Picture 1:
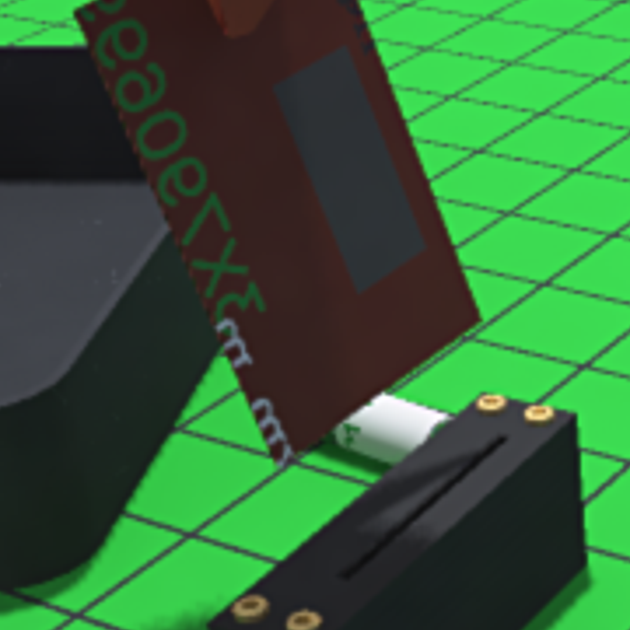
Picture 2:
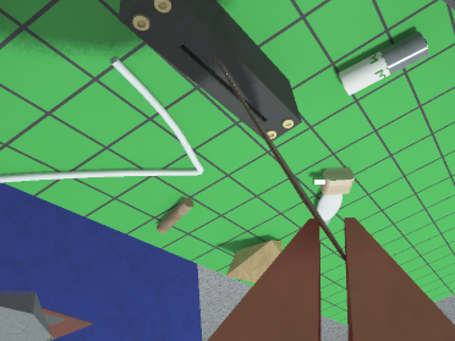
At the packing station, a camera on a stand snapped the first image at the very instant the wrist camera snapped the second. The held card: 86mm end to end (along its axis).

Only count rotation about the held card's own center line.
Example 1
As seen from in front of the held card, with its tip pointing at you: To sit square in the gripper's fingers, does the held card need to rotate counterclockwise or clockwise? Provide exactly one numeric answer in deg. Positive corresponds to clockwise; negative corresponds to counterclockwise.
-22
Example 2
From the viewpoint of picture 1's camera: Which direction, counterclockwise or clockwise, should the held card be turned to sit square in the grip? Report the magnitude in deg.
Clockwise, 22 deg
